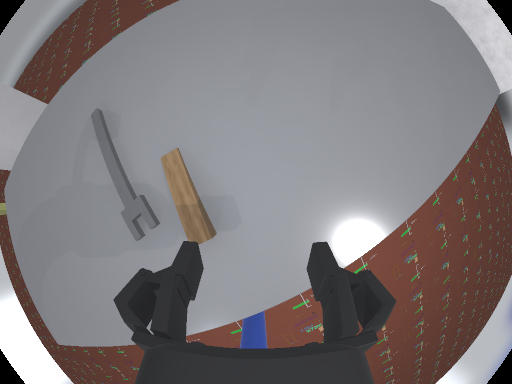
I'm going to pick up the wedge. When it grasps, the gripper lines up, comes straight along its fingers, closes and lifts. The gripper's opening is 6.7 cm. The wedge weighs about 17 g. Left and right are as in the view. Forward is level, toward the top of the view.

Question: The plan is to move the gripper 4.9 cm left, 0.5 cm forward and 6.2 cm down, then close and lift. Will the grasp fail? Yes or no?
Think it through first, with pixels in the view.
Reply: Open fingertips: (172, 228) and (238, 231)
Their height above the table: 1.1 cm
Way in: clear.
The fingers overlap it by 1.7 cm from their tips.
Width at the pads: 3.1 cm
Once gripped, the pads press on it head-on.
Weight: about 17 g
Center of mass: (189, 205)
The pads can hold that.
Answer: No
